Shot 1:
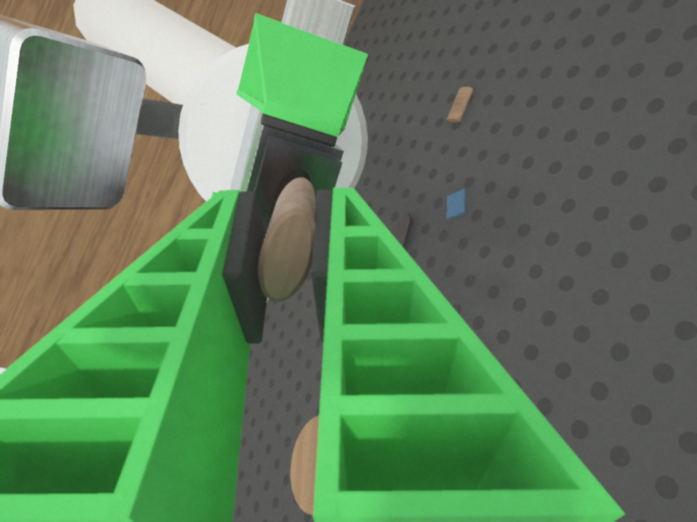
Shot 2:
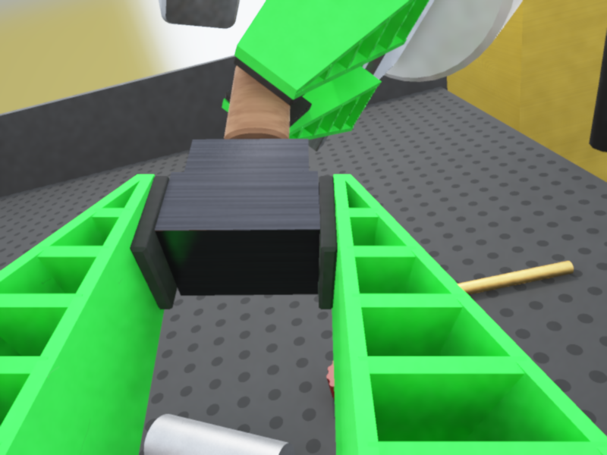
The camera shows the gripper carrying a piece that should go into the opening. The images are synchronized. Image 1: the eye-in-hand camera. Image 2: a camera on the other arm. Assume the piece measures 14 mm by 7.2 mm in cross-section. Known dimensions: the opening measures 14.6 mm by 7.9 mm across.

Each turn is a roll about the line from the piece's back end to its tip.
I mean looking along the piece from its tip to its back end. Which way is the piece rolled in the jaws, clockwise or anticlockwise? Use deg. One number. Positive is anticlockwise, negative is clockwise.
19
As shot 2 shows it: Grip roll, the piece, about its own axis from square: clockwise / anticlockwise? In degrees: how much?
anticlockwise, 19 degrees
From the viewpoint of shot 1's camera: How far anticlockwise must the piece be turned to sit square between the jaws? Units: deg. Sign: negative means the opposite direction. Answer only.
19
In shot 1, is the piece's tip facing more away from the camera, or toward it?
away
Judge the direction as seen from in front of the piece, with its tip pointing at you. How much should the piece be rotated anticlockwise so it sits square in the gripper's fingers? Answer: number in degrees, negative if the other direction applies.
-19
